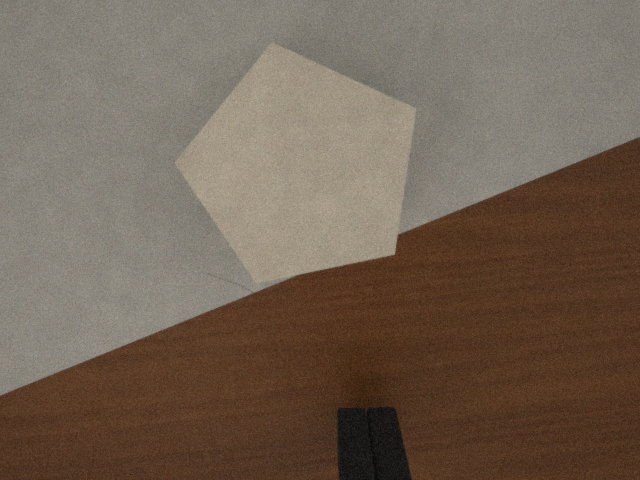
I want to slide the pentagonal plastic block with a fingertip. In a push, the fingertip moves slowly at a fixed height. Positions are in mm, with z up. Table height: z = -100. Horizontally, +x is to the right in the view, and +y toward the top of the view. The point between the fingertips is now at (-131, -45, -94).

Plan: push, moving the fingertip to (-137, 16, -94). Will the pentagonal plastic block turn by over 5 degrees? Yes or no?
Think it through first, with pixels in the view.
The push goes from (366, 433) to (344, 182).
In the view, it goes mostly up.
The center of mass is at (303, 166).
The push's line passes right of the center of mass.
Pushing up, right of the center of mass, turns it counterclockwise.
Answer: Yes
